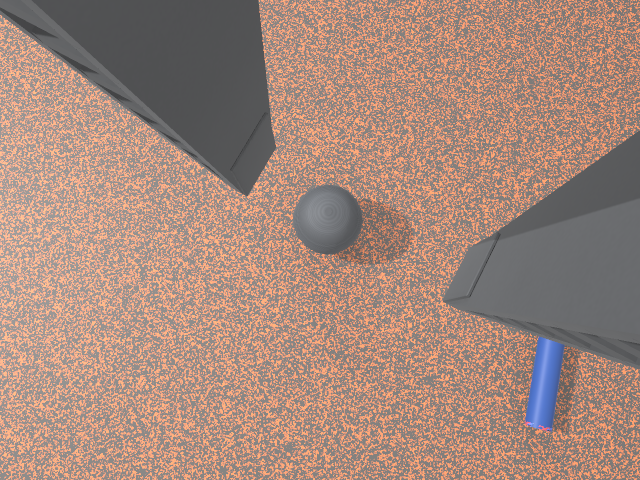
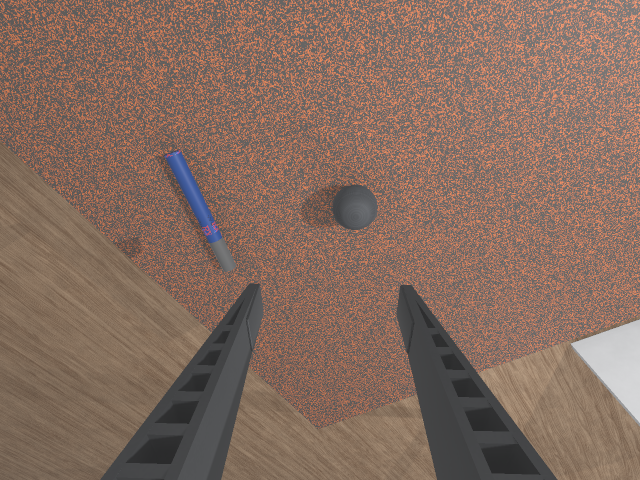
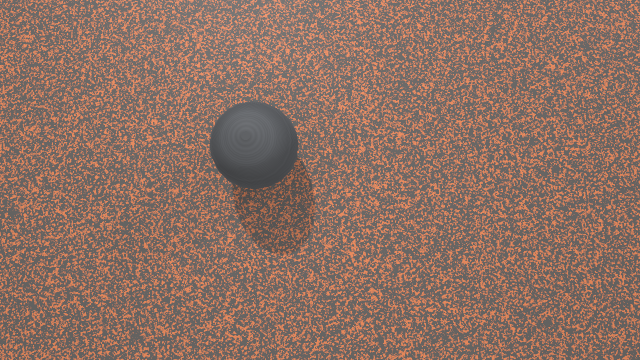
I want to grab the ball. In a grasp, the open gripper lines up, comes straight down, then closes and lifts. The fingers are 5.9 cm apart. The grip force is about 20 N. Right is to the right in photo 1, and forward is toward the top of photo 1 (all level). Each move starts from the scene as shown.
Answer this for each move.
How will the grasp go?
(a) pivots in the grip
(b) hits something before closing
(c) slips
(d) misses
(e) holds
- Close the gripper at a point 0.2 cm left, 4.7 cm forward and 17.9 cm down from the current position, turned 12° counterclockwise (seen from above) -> e
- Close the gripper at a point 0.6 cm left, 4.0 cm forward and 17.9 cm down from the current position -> e
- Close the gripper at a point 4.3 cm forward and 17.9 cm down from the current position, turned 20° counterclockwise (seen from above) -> e
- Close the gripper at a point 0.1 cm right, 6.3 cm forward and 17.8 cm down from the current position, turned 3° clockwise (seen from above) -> c
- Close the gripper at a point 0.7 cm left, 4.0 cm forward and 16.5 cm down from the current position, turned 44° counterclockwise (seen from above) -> c
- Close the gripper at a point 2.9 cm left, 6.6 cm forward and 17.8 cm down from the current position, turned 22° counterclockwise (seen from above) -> b
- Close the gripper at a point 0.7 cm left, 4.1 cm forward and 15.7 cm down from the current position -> d
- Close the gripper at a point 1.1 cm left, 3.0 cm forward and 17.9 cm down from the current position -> e
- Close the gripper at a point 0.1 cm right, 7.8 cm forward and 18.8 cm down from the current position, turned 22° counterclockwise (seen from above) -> d
